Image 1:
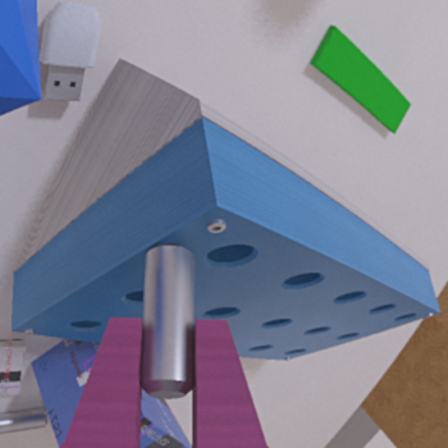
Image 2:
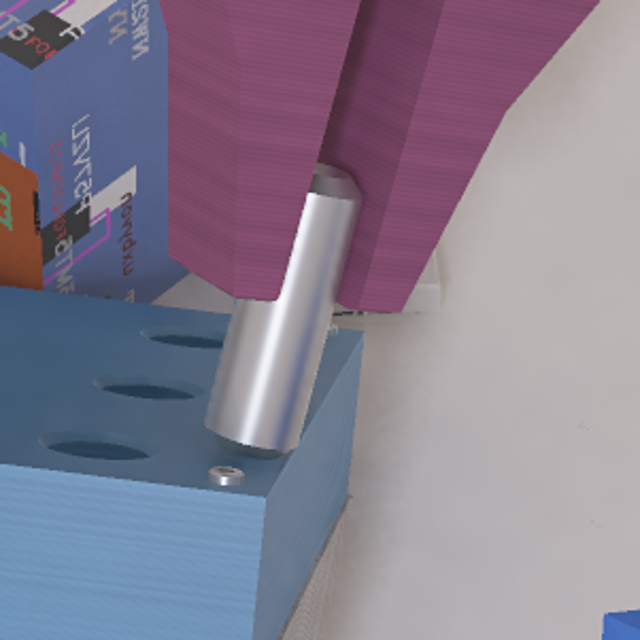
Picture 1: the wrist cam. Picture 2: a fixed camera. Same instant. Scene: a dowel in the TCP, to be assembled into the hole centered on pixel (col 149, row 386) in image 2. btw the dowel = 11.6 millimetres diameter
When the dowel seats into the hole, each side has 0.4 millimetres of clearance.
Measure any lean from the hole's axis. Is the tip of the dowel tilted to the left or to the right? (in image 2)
The tip is tilted to the left.
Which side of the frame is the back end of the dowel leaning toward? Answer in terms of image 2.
Right
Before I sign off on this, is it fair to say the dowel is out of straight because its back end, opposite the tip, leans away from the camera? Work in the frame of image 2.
No
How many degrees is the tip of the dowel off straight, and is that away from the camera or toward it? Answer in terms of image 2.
2.1°, away from the camera
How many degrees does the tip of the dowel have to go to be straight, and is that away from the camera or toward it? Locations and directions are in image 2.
2.1°, toward the camera
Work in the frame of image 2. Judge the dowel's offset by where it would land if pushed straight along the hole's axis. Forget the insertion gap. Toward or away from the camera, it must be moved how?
Away from the camera
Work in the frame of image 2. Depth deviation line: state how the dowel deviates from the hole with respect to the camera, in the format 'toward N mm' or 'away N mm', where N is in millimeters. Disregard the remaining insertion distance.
toward 33 mm
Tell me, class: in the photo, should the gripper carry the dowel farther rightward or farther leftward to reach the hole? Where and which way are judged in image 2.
It should carry it farther leftward.
